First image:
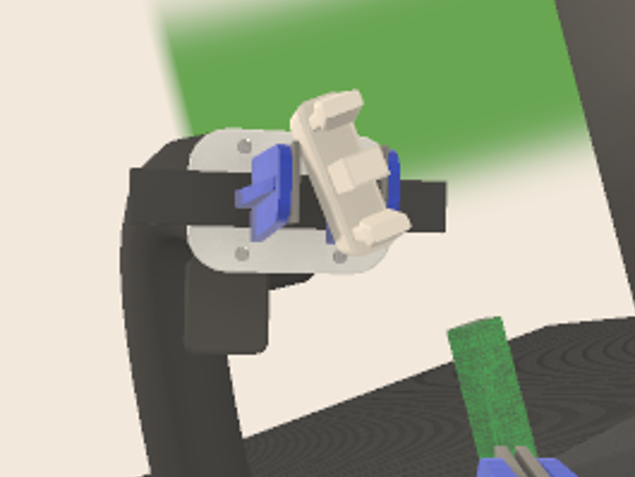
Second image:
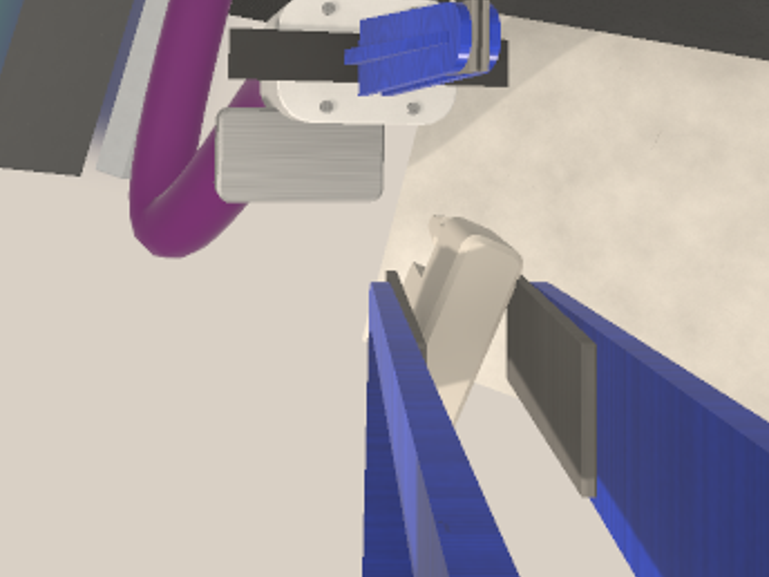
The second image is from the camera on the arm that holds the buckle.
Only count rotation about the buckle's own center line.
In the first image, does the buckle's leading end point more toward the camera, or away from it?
Toward

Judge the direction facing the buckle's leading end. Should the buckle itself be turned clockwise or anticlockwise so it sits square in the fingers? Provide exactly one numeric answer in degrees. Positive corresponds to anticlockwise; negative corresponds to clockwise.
-23

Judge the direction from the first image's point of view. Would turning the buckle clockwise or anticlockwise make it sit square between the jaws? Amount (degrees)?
23° clockwise
